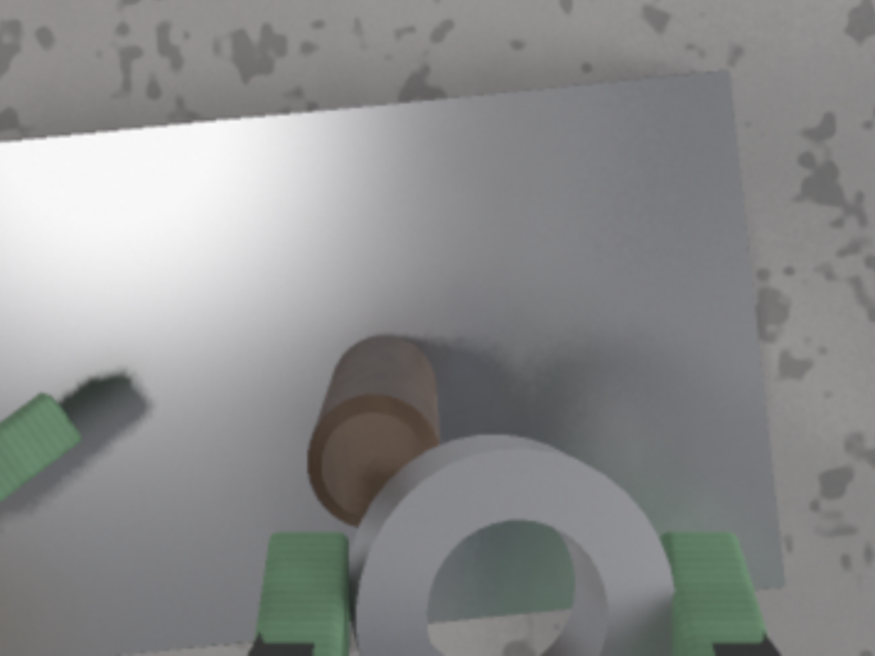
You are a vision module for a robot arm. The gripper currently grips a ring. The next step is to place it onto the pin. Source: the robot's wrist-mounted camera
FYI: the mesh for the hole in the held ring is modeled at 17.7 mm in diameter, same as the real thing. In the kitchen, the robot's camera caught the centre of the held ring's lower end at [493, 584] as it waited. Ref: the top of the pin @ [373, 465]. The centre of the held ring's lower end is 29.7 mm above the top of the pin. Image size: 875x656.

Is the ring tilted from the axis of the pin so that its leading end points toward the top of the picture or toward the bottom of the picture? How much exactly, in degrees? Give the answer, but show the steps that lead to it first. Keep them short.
Leading end at [493, 584]
10 mm back along its center line: [508, 602]
If it were straight, that would be at [498, 613]
The difference has a component of 10.9 px toward the top of the picture
At about 10.09 px/mm, that's 10.9 / 10.09 = 1.1 mm
Its tail end leans asin(1.1 / 10) = 6° that way, so its leading end points toward the bottom of the picture
Answer: Down, 6°
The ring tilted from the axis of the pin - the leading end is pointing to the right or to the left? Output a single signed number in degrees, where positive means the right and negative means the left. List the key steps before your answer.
Leading end at [493, 584]
10 mm back along its center line: [508, 602]
If it were straight, that would be at [498, 613]
The difference has a component of 10.2 px to the right
At about 9.98 px/mm, that's 10.2 / 9.98 = 1.0 mm
Its tail end leans asin(1.0 / 10) = 6° that way, so its leading end points to the left
Answer: -6
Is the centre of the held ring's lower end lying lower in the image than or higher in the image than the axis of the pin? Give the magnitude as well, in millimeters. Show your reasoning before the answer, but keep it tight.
Leading end at [493, 584], pin at [373, 465]
Gap along the axis ≈ 29.7 mm
Pushed straight on, it lands at [481, 514]
Its miss has a component of 49.3 px toward the bottom of the picture
Scale that way ≈ 8.04 px/mm
Offset = 49.3 / 8.04 = 6.1 mm
Answer: Lower, 6.1 mm
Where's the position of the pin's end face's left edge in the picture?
[321, 465]
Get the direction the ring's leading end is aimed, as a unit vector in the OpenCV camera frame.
[-0.10, 0.14, 0.98]
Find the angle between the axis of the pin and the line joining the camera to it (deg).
12°
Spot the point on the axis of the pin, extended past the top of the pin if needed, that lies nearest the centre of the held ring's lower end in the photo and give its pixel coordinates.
[365, 526]
